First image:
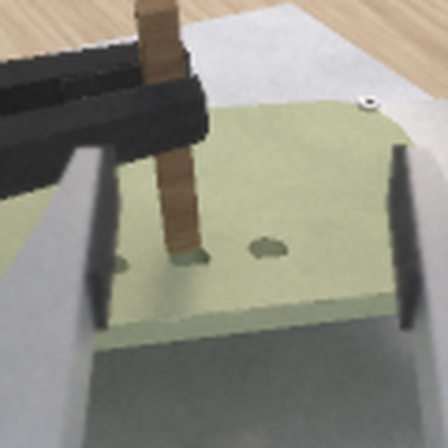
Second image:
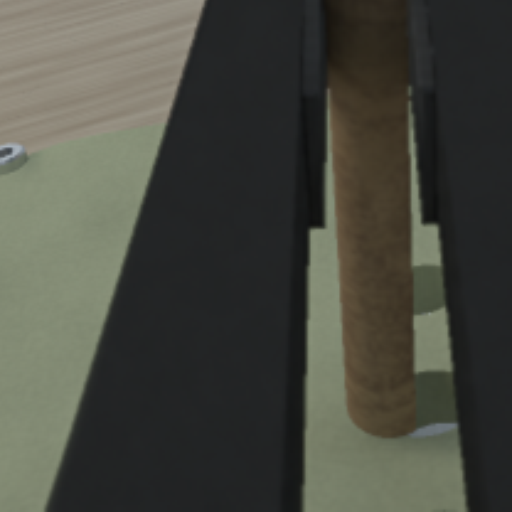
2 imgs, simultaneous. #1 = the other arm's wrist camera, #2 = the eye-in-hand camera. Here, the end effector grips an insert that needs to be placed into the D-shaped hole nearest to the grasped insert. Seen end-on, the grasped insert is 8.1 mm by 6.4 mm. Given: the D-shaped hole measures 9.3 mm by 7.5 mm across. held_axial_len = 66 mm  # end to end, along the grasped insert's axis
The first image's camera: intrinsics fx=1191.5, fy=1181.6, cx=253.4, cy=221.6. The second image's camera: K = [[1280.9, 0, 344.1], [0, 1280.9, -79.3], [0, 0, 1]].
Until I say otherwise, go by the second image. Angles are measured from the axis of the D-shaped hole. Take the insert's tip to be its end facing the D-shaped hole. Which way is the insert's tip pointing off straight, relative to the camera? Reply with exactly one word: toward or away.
away
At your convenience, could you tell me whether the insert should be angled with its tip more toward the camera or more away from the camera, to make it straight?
Toward
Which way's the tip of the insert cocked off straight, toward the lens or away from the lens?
Away
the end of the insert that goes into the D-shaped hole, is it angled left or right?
left
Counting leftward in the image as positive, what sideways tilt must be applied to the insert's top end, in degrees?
8°
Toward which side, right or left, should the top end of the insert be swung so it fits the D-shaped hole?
left
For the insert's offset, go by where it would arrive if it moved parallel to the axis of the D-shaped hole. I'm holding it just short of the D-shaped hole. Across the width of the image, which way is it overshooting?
To the left.
